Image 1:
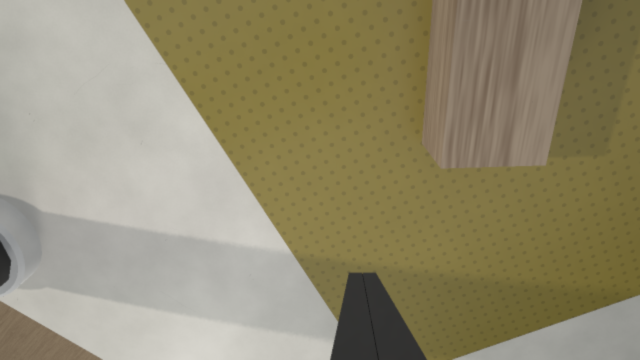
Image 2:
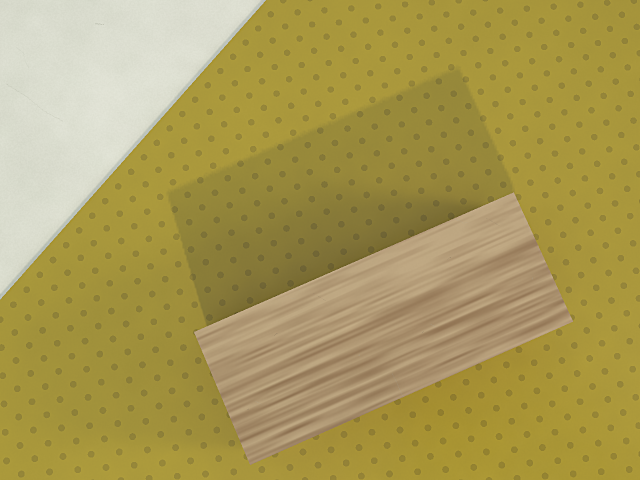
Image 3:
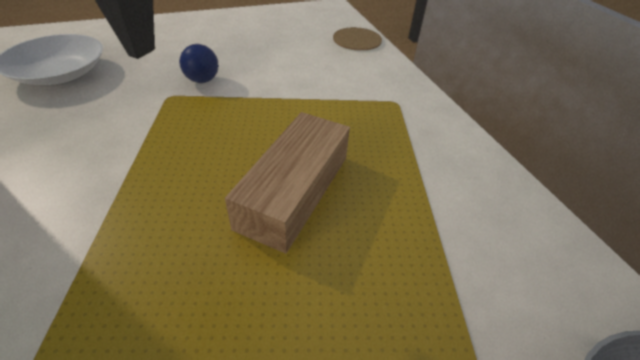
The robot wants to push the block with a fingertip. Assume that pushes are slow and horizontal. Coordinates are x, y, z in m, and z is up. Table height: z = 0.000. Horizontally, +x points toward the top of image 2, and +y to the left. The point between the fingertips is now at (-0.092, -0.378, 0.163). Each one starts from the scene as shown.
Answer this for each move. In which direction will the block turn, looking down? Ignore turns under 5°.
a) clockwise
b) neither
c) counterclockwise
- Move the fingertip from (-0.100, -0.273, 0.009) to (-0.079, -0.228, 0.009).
a
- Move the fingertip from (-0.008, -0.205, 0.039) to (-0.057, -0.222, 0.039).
c
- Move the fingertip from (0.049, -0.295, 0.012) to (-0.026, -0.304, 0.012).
a
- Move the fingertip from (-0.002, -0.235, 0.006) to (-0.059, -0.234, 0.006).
c
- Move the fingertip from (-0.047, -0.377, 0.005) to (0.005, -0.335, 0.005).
c
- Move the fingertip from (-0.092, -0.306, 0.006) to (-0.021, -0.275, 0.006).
b
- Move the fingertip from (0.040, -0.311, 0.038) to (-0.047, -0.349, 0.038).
a
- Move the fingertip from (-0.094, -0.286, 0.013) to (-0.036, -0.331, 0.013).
c
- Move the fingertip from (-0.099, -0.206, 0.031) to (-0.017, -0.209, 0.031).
a
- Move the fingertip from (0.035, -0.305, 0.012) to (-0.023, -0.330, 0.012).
a
